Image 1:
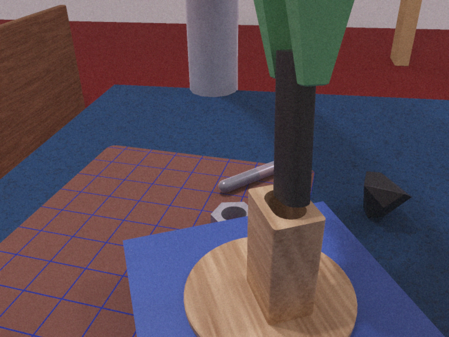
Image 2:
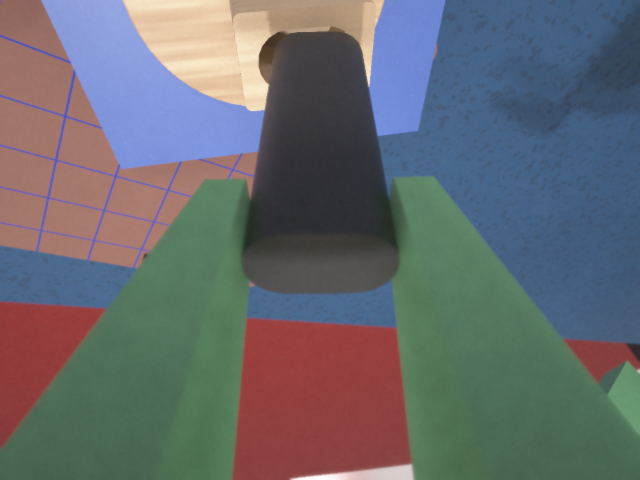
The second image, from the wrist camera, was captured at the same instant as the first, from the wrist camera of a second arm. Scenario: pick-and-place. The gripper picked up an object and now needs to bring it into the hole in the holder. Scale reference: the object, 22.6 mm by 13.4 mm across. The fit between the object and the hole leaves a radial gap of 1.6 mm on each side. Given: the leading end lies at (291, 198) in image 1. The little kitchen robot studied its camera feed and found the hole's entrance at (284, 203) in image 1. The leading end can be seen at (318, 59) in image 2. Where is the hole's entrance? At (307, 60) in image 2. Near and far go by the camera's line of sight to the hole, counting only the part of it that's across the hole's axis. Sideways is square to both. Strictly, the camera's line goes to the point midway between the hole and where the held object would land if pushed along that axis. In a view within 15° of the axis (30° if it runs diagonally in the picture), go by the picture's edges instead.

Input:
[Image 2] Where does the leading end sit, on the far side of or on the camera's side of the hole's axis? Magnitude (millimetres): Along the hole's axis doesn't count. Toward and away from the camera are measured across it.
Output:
camera's side, 1 mm

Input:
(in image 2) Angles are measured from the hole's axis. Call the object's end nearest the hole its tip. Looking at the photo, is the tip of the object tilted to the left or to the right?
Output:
To the right.

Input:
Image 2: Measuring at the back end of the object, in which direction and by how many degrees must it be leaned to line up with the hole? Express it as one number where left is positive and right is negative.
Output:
-9.4°

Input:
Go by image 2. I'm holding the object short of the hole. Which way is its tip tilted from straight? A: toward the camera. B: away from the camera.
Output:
B

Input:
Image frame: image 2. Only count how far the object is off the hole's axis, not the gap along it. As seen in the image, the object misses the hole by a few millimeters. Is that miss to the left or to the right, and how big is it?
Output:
To the right, 3 mm
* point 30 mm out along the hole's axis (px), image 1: (288, 148)
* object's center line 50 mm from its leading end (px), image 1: (294, 92)
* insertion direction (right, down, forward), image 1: [0.01, 0.87, 0.50]
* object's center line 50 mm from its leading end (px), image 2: (319, 187)
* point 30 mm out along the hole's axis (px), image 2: (332, 126)
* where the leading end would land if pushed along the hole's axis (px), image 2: (314, 51)
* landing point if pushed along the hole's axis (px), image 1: (290, 205)
